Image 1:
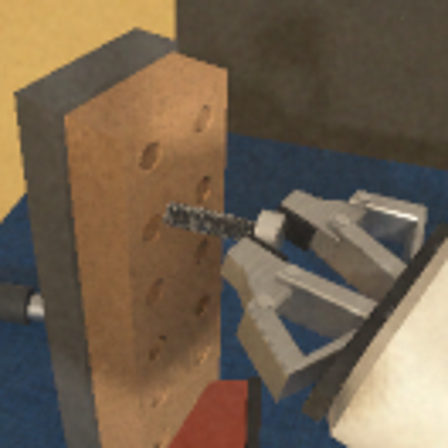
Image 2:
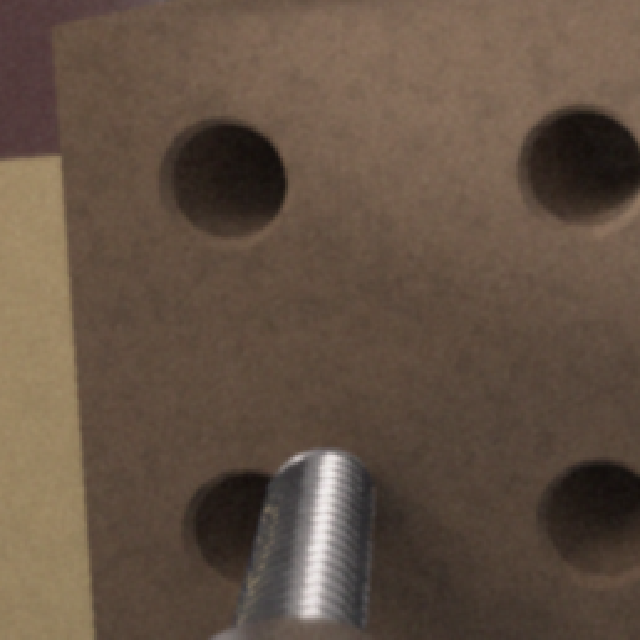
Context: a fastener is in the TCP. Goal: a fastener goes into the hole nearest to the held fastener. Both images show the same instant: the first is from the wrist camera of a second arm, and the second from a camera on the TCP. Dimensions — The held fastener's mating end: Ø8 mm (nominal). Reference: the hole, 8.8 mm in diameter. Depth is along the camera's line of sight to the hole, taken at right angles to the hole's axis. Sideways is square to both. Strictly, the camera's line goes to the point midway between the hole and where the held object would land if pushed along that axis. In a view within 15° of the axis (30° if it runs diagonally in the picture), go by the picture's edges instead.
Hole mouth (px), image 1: (153, 229)
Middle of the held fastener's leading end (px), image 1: (168, 212)
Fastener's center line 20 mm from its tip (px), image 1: (229, 227)
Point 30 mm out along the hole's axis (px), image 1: (233, 267)
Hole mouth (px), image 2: (247, 534)
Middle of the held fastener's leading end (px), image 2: (321, 497)
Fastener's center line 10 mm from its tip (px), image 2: (309, 566)
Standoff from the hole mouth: 1.2 mm
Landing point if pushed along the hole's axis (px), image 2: (327, 489)
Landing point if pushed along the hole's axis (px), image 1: (165, 211)

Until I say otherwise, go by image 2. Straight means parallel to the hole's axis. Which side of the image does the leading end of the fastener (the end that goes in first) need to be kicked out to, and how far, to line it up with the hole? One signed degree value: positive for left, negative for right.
-13°

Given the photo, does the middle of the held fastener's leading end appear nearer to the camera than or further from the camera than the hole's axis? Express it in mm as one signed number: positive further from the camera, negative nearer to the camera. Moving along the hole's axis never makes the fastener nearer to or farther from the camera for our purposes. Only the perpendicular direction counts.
-6.6

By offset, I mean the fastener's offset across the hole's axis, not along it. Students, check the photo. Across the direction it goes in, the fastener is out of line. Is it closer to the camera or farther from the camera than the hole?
Closer

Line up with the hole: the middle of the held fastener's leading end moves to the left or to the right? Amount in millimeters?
2.4 mm left

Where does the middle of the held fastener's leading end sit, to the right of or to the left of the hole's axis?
Right

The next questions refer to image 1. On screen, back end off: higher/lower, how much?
Higher, 11°

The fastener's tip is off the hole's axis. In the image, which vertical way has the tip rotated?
Down
